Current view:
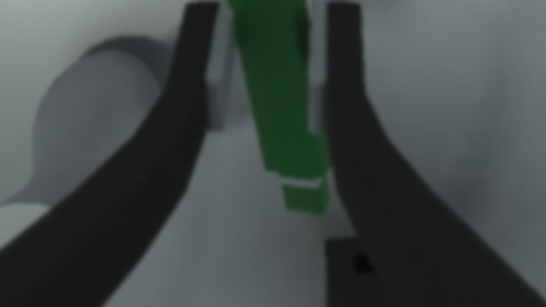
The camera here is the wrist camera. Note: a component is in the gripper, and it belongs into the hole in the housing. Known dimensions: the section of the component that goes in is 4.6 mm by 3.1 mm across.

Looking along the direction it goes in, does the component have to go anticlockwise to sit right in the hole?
Yes
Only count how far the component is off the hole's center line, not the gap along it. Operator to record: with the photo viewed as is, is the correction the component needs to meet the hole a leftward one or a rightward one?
Rightward
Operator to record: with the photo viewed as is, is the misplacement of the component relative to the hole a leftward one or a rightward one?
Leftward
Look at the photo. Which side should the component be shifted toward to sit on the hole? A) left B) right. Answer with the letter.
B
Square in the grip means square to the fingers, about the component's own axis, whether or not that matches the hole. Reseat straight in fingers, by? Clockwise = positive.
-20°
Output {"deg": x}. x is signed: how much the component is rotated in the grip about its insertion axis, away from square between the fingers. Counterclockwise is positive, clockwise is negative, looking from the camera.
{"deg": -20}
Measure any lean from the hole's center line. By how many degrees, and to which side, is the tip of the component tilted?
9° to the right
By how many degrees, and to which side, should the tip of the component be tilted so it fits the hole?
9° to the left
